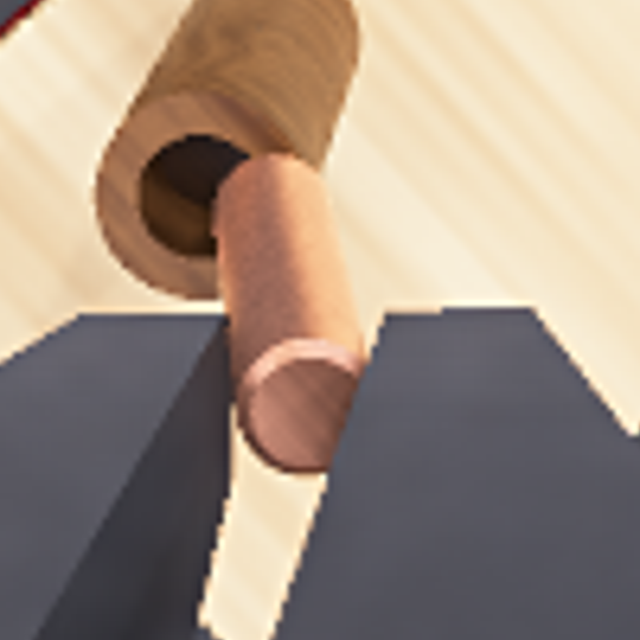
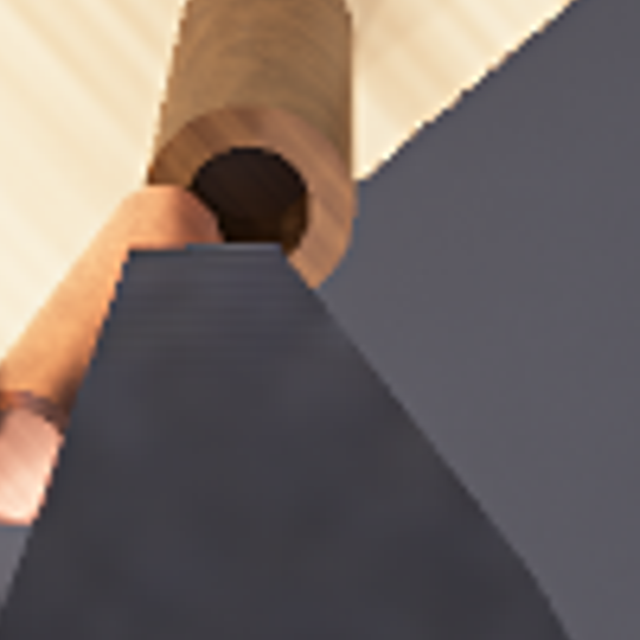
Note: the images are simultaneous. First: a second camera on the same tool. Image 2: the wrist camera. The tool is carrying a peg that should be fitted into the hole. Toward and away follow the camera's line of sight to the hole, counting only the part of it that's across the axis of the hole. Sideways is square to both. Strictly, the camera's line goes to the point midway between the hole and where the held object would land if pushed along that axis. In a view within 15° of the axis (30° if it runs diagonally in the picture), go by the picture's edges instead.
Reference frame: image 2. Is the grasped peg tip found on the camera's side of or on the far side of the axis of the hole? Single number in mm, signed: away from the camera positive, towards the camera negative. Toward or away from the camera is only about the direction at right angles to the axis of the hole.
1.1
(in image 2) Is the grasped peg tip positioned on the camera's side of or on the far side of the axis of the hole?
Far side
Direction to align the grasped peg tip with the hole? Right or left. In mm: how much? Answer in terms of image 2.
Right, 4.5 mm
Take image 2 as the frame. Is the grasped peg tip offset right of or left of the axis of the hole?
Left
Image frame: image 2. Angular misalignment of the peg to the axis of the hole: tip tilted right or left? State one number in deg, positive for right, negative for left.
8.0
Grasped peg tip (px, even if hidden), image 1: (272, 209)
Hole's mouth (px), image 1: (201, 197)
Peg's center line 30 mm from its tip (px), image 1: (300, 368)
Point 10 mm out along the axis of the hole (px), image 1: (180, 243)
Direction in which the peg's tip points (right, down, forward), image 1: [-0.16, -0.14, 0.98]
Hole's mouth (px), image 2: (247, 208)
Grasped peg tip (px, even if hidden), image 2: (165, 238)
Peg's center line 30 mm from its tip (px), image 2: (45, 413)
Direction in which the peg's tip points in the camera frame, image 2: [0.12, -0.14, 0.98]
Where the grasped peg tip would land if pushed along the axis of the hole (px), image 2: (169, 216)
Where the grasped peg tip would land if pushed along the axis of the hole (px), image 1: (280, 189)
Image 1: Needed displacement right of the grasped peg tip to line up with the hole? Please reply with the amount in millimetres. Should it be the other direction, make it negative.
-4.1
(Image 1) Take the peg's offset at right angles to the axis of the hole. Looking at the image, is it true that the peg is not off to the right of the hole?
No
